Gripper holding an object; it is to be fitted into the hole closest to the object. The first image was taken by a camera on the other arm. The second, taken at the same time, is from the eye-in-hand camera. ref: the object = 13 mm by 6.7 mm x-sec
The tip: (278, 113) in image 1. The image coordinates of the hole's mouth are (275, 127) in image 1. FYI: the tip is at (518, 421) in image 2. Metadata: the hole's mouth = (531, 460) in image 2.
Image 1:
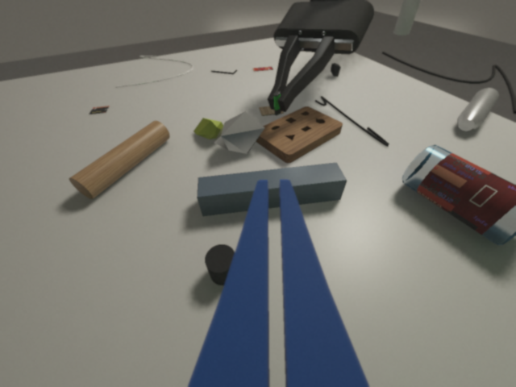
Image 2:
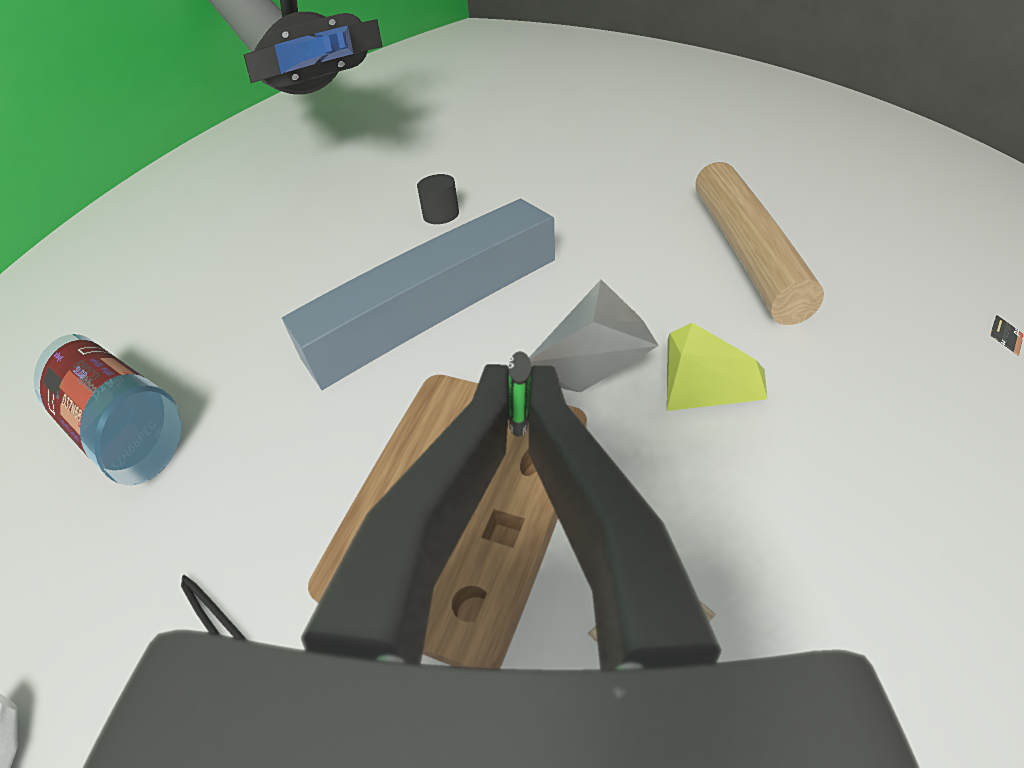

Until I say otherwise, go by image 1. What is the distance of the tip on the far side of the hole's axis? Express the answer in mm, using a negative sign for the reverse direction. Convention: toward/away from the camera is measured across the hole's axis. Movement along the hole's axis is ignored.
-2.4
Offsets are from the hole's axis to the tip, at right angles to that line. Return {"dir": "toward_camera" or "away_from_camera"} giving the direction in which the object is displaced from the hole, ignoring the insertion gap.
{"dir": "toward_camera"}
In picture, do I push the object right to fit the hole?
No
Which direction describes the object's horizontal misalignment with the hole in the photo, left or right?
Right
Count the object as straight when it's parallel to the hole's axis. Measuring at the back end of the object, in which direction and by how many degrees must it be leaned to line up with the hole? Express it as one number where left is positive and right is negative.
-5°
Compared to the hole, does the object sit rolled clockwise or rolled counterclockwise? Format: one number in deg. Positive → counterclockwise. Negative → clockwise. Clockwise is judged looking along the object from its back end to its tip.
19
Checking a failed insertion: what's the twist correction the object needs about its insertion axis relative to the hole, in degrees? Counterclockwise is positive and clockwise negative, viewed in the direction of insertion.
-19°
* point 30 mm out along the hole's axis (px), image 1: (276, 107)
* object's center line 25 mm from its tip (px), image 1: (277, 94)
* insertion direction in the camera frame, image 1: [0.03, 0.70, 0.71]
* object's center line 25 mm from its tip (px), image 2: (519, 370)
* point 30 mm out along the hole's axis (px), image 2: (528, 411)
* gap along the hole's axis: 23.4 mm
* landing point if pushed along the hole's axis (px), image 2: (522, 458)
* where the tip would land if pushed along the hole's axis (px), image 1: (277, 128)
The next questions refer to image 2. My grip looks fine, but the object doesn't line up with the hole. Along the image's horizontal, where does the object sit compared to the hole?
To the left of it.
